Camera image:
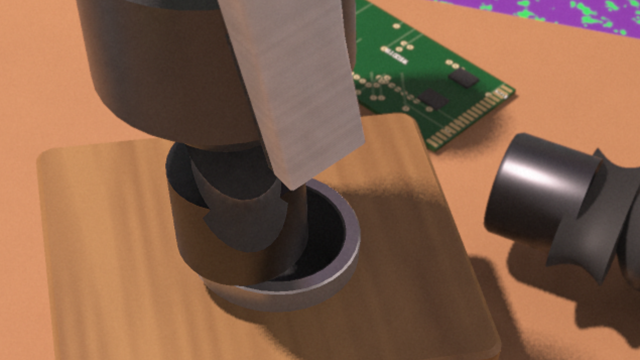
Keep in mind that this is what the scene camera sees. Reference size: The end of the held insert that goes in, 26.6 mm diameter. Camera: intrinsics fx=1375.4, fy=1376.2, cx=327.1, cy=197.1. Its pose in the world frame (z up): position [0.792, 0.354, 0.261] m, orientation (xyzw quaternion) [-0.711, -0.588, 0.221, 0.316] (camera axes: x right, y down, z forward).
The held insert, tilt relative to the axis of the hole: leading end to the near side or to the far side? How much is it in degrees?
far side, 1°
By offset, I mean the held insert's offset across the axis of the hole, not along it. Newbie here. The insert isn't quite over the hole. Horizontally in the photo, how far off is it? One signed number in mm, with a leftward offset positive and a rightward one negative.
+6.6 mm
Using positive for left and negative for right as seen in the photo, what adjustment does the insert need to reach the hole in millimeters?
-6.6 mm
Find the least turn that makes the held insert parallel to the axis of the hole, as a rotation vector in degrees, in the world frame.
[-5, 0, 0]
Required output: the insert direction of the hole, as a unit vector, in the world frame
[0.00, 0.00, -1.00]
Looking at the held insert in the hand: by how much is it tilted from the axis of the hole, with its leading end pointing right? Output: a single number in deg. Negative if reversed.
5
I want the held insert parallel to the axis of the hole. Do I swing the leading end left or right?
left
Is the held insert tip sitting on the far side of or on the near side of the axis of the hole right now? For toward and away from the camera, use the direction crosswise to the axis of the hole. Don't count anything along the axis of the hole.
near side
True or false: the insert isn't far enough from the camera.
True
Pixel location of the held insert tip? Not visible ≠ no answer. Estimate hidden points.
(243, 238)
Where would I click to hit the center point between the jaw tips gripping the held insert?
(233, 73)
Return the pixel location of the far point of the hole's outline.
(276, 181)
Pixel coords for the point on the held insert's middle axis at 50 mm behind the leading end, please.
(222, 45)
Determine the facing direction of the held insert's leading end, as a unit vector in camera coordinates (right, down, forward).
[0.03, 0.70, 0.71]
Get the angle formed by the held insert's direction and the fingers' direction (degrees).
10°
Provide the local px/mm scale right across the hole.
4.8
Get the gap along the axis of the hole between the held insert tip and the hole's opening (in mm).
4.5 mm
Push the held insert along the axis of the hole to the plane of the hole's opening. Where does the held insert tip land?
(242, 254)
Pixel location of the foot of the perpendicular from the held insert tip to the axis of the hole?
(276, 213)
